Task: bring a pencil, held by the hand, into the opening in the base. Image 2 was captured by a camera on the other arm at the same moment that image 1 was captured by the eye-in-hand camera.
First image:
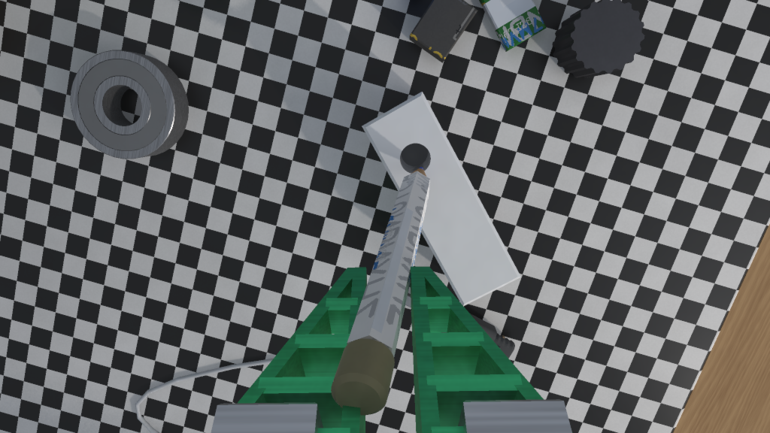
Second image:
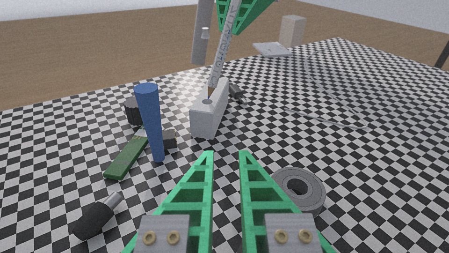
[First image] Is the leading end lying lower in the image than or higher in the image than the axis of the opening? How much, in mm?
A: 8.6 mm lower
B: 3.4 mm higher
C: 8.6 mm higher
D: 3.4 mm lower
D
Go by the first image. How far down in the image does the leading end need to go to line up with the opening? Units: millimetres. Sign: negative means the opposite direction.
-3.4
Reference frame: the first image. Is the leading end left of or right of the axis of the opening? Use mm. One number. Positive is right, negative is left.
2.2
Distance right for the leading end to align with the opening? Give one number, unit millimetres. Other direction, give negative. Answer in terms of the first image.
-2.2
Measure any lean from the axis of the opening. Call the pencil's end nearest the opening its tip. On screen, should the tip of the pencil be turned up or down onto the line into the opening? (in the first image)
down
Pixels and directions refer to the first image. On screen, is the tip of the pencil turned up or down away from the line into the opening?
up
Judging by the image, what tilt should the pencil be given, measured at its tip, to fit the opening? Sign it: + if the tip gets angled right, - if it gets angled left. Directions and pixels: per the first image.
-7°
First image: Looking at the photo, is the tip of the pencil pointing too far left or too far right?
It's pointing too far right.
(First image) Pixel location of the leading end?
[421, 168]
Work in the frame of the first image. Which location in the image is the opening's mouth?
[415, 158]
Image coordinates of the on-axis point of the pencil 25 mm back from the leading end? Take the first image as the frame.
[413, 197]
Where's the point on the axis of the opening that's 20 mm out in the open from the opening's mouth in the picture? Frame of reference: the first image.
[416, 164]
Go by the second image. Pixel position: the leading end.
[208, 99]
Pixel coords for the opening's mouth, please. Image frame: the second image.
[207, 101]
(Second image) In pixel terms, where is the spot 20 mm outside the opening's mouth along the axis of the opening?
[206, 84]
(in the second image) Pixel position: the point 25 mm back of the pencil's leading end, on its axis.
[214, 77]
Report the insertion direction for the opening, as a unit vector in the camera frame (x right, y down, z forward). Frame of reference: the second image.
[-0.02, 0.80, 0.60]
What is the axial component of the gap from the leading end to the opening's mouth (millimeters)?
0.7
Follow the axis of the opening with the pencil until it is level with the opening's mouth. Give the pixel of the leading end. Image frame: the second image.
[208, 99]
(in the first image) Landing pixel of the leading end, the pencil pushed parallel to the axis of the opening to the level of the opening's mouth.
[421, 168]
